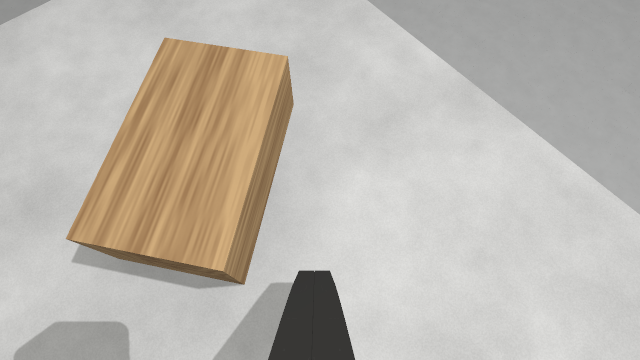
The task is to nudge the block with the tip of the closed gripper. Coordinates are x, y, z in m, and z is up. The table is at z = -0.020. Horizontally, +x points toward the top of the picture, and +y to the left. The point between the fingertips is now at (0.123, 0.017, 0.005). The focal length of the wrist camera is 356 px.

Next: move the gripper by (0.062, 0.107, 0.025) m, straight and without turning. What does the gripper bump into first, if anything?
The block
